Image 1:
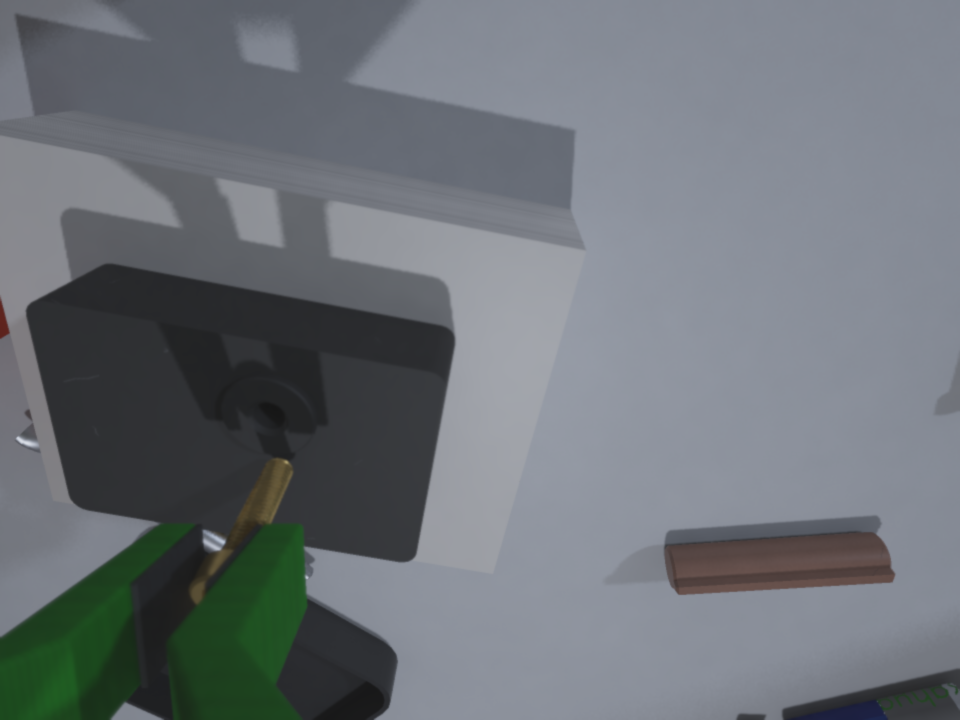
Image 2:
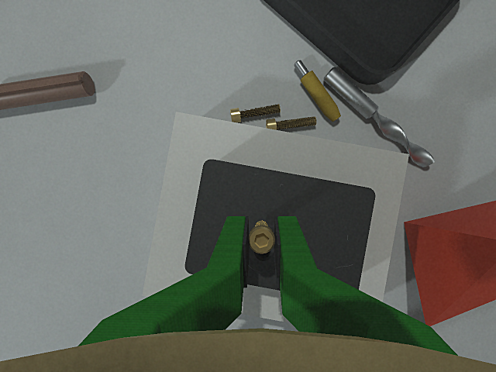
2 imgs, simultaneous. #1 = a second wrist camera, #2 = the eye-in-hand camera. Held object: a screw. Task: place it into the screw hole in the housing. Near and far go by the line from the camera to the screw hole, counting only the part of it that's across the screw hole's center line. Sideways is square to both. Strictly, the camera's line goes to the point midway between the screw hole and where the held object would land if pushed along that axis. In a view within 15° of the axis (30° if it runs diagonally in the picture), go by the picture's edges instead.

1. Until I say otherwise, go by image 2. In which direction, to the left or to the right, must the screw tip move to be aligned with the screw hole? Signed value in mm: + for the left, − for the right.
-1

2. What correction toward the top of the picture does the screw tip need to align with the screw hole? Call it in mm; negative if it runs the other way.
-12

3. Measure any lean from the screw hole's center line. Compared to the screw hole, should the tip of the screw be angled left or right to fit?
Left.
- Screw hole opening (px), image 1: (267, 418)
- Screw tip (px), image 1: (279, 468)
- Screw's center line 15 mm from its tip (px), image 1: (254, 520)
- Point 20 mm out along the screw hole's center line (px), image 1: (223, 485)
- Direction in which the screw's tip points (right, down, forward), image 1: [0.00, -0.48, 0.88]
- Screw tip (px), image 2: (261, 226)
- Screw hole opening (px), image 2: (263, 251)
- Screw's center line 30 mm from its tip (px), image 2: (261, 239)
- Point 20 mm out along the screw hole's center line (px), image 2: (266, 263)
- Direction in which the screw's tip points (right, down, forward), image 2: [0.05, 0.00, 1.00]
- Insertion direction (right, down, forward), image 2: [0.00, 0.01, 1.00]
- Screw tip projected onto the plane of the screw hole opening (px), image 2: (261, 226)
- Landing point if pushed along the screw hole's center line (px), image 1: (282, 463)

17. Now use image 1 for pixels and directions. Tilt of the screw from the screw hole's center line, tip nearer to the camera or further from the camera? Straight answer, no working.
Further
